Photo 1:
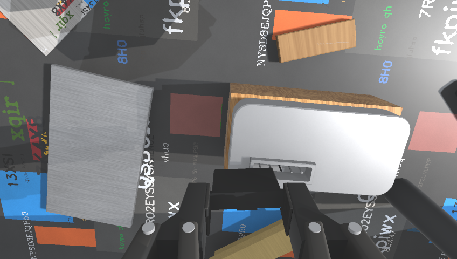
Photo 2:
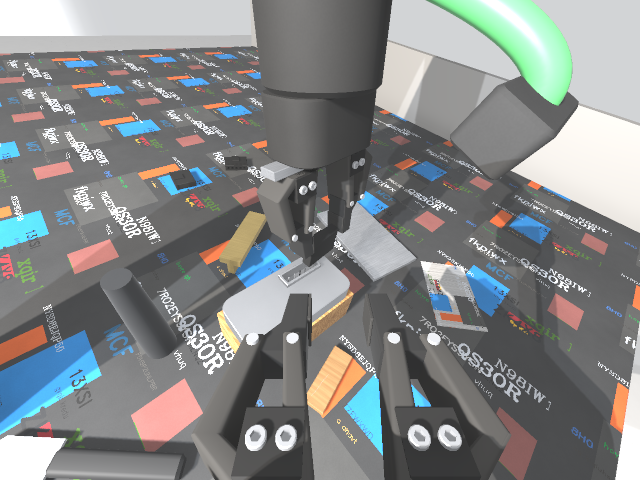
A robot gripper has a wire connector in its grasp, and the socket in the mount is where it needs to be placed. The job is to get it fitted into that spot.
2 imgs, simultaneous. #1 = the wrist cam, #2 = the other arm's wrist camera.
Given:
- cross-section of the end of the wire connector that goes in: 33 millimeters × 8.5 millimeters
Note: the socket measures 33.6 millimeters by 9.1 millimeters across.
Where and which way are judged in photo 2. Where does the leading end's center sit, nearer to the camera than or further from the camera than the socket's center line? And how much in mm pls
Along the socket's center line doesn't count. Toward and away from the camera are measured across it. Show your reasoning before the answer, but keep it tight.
Photo 2: leading end at (318, 254), socket at (300, 269)
Photo 1: leading end at (243, 175), socket at (282, 172)
Let g be the gap along the axis, d the offset away from photo 2's camera, and s the offset to the right in photo 2
s ≈ 13.2 mm
In photo 2 it looks 15.0 mm out along the axis: 0.61 g + 0.79 d - 0.04 s = 15.0
In photo 1 it looks -20.6 mm across the axis (right is positive): -0.97 d - 0.25 s = -20.6
Solving: g = 2.4 mm, d = 17.8 mm
=> further, 17.8 mm
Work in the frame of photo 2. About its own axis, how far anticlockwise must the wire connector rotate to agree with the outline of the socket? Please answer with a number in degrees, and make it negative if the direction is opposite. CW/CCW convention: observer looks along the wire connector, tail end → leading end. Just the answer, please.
-7
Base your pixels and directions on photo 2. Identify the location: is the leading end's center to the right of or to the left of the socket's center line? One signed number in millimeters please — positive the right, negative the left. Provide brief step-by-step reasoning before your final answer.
Leading end at (318, 254), socket at (300, 269)
Gap along the axis ≈ 2.2 mm
Pushed straight in, it lands at (317, 256)
Its miss has a component of 15.0 px to the right
Scale that way ≈ 1.13 px/mm
Offset = 15.0 / 1.13 = 13.3 mm
=> 13.3
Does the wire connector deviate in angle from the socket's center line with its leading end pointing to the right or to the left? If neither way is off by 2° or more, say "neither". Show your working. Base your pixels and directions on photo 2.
Leading end at (318, 254)
20 mm back along its center line: (321, 240)
If it were straight, that would be at (321, 239)
The difference has a component of 0.4 px to the right
At about 1.18 px/mm, that's 0.4 / 1.18 = 0.3 mm
Its tail end leans asin(0.3 / 20) = 1° that way, so its leading end points to the left
=> neither
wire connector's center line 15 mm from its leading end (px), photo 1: (245, 188)
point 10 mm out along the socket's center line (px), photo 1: (285, 181)
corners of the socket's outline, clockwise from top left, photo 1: (253, 163), (312, 167), (309, 181), (251, 177)
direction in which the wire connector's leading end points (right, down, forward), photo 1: [-0.01, -0.30, 0.95]
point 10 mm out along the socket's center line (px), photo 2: (301, 262)
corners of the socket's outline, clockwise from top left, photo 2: (281, 275), (311, 257), (318, 264), (287, 282)
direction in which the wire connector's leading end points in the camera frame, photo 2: [-0.15, 0.67, 0.73]
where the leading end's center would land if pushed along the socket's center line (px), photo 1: (243, 173)
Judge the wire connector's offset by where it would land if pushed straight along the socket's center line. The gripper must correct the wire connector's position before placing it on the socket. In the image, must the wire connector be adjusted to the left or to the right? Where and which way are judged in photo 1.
To the right
